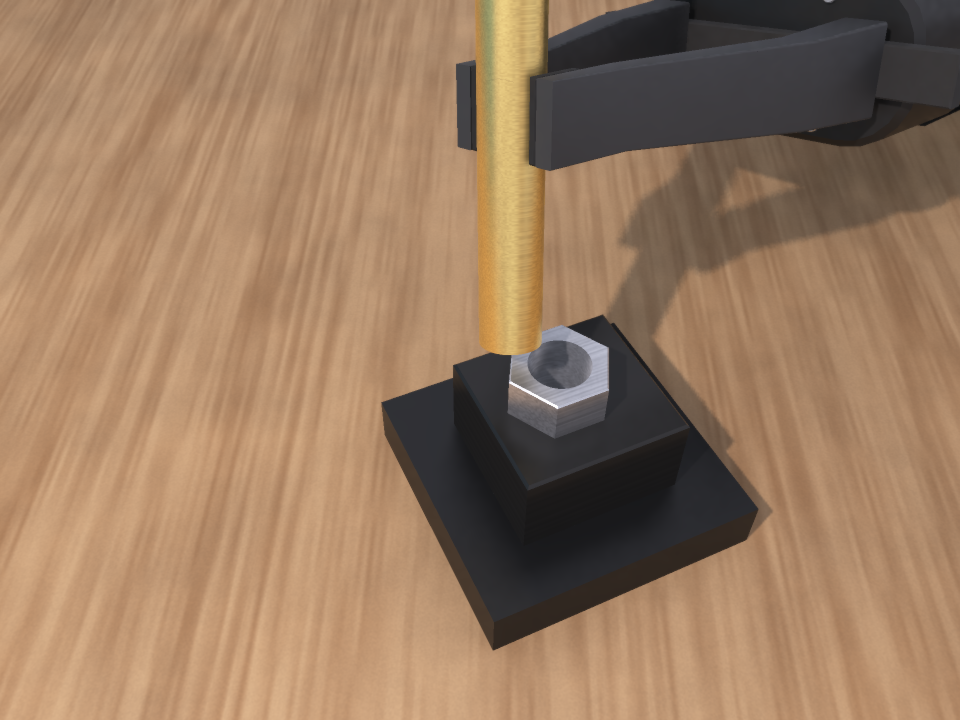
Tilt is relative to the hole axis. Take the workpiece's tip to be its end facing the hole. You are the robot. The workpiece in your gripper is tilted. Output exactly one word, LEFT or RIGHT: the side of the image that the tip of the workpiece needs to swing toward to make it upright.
LEFT
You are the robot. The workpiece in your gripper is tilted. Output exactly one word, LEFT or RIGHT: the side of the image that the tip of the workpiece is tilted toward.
RIGHT
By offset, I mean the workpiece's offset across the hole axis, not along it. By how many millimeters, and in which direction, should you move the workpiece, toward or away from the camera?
1.8 mm away from the camera
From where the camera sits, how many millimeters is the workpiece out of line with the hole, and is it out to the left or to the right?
12.9 mm, to the left
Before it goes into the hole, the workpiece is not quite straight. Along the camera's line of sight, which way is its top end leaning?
Away from the camera
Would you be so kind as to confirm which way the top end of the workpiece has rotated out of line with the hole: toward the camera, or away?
Away
